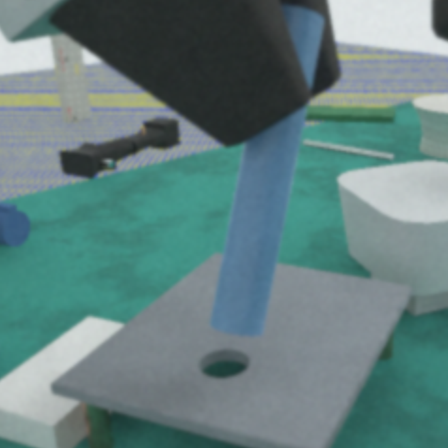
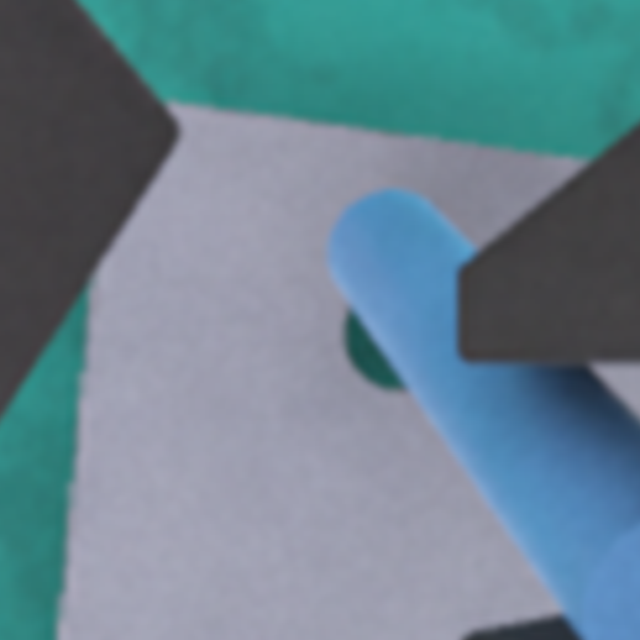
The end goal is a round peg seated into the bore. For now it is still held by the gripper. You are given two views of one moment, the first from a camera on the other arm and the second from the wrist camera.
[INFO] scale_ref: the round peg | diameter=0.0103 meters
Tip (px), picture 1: [236, 328]
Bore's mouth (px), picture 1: [224, 363]
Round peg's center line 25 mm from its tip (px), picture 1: [261, 199]
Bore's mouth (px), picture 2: [397, 333]
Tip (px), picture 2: [387, 249]
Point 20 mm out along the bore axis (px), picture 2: [489, 328]
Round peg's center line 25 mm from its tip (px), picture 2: [475, 355]
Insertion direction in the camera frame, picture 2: [-0.25, 0.00, 0.97]
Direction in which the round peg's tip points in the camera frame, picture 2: [-0.14, -0.36, 0.92]
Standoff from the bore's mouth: 13.3 mm
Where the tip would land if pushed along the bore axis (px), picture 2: [334, 259]
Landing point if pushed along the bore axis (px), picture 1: [239, 386]

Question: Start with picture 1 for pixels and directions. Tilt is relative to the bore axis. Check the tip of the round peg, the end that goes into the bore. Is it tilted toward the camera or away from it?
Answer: Toward the camera

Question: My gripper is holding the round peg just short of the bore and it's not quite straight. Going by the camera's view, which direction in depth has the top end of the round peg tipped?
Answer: Away from the camera

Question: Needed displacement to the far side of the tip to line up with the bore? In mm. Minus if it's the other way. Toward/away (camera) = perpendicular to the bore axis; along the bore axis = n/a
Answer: 8.7

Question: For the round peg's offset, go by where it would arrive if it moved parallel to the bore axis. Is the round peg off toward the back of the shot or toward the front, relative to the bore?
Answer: Toward the front

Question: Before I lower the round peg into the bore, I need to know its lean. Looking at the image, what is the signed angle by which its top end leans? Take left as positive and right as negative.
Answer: -14°

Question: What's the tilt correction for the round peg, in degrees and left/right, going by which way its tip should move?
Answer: 14° right

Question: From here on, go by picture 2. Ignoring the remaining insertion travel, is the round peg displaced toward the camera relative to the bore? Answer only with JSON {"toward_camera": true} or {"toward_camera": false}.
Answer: {"toward_camera": true}

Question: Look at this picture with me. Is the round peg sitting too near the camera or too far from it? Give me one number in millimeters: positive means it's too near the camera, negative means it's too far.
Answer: +5.2 mm
